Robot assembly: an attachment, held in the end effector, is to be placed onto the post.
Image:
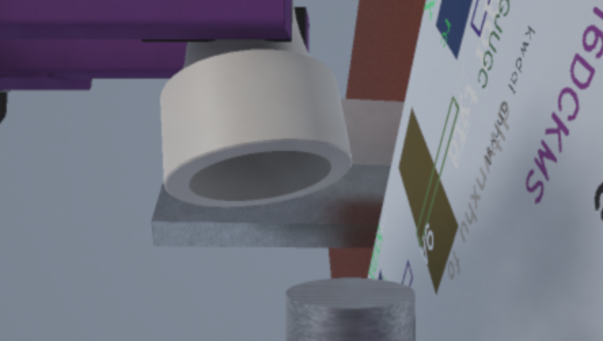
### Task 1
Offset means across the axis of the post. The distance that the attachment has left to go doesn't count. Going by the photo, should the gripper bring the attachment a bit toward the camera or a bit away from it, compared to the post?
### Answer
A bit away from the camera, 2 mm.
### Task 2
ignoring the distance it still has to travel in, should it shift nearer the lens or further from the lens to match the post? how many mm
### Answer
further from the lens, 2 mm
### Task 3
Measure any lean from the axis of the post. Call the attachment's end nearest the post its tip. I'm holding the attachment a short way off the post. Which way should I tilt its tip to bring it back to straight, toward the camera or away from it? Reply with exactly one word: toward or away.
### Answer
away
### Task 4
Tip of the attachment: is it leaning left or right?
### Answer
Right.
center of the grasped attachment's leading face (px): (262, 178)
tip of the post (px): (350, 291)
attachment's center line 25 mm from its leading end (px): (247, 60)
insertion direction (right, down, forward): [0.00, 1.00, -0.09]
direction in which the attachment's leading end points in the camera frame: [0.18, 0.90, -0.40]
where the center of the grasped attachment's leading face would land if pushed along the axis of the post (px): (260, 295)
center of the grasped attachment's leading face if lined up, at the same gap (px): (350, 178)
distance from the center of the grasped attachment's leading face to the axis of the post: 16 mm
